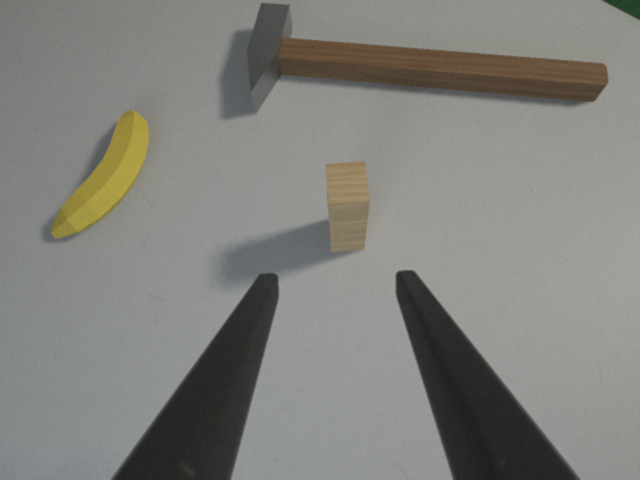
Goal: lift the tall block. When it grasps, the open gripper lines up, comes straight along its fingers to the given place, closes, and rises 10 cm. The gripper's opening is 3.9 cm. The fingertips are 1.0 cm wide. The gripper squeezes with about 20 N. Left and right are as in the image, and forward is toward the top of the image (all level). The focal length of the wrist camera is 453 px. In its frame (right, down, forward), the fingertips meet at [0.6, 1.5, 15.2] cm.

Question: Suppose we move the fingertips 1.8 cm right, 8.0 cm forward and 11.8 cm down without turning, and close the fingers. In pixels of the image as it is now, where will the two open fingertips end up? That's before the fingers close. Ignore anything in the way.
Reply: [334, 225] and [395, 223]

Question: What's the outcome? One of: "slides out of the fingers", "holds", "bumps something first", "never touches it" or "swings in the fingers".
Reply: bumps something first

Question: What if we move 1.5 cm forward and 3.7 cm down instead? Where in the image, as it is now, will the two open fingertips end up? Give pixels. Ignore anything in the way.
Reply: [291, 279] and [383, 277]

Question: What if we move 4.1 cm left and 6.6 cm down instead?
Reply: [209, 331] and [291, 329]

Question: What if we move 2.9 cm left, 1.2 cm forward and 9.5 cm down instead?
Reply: [247, 321] and [320, 320]

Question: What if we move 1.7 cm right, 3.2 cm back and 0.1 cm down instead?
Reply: [331, 384] and [459, 383]

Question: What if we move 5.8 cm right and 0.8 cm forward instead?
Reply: [451, 260] and [568, 257]

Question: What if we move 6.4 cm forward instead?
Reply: [284, 129] and [384, 126]

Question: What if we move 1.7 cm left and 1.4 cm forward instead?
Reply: [233, 248] and [344, 245]

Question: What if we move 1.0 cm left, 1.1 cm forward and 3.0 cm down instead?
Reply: [263, 284] and [359, 282]
